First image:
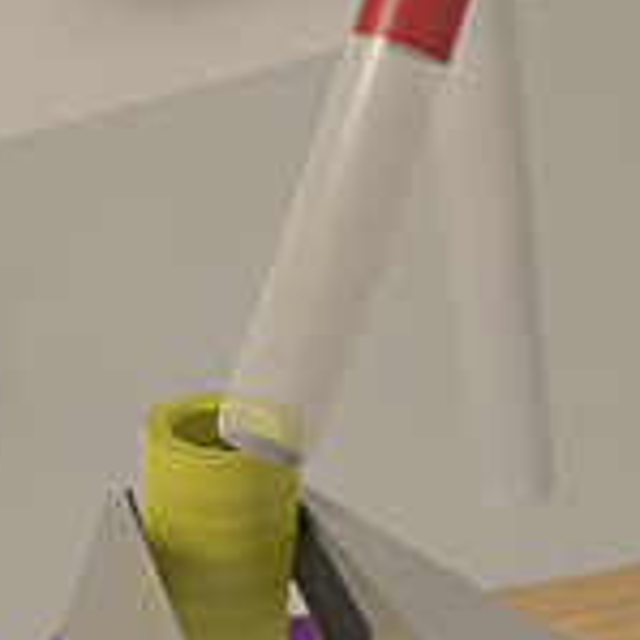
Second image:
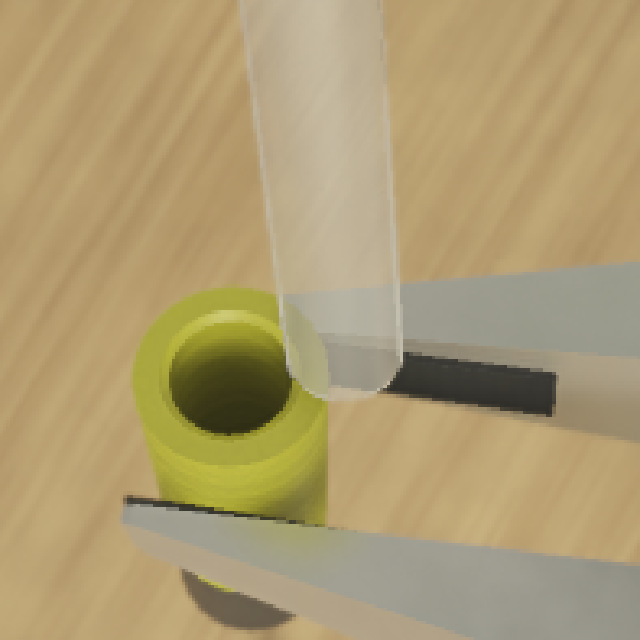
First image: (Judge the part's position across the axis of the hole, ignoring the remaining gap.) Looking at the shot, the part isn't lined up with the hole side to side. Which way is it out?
Right

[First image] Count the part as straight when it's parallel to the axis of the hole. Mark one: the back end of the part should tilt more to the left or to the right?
left

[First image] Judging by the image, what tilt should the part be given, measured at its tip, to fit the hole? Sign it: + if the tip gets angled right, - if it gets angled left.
17°

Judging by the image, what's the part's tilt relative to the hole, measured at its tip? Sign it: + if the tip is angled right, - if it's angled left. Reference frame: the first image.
-17°

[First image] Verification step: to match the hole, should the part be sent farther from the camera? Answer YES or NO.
YES

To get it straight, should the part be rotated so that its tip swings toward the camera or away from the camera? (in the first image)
Away from the camera

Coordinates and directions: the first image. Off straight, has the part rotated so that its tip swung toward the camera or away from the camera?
Toward the camera
